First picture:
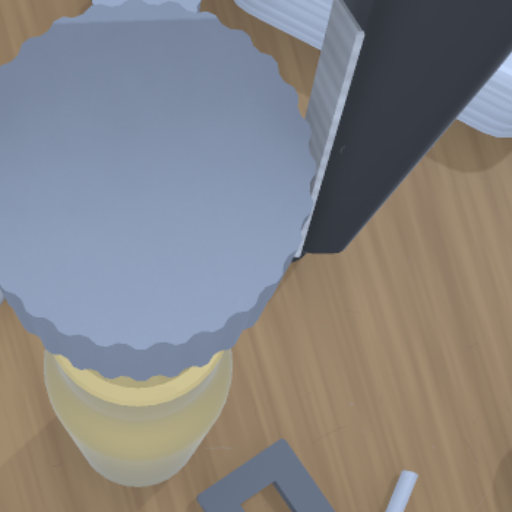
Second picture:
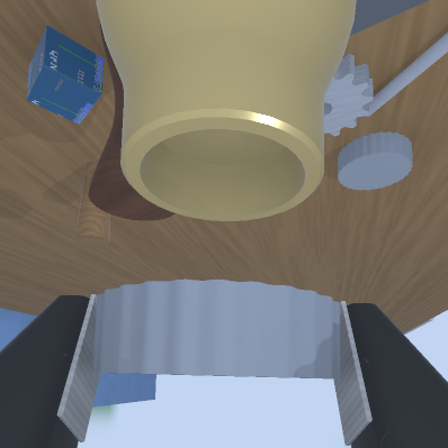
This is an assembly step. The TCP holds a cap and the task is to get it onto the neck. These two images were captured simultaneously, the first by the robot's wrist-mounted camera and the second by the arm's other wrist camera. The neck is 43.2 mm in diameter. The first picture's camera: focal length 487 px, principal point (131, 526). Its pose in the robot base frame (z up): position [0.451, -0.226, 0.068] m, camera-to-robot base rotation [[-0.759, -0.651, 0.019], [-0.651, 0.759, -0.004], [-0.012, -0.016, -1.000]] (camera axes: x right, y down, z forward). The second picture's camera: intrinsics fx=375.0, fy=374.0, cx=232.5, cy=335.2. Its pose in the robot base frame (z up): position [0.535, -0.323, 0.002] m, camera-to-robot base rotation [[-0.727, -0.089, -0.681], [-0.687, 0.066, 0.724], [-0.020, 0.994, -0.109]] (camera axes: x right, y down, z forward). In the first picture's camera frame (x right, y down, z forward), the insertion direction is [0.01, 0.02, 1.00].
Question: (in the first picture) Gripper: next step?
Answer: It's lined up and straight, so push it straight on.
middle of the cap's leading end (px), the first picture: (138, 235)
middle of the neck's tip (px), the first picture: (138, 310)
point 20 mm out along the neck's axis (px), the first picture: (138, 260)
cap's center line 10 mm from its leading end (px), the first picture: (137, 193)
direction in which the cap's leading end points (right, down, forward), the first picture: [0.02, 0.02, 1.00]
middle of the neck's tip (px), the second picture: (222, 182)
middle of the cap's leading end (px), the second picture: (219, 309)
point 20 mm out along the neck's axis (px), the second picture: (220, 271)
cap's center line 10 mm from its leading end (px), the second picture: (218, 356)
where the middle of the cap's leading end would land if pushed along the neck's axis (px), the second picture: (222, 183)
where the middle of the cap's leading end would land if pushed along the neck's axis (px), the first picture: (138, 312)
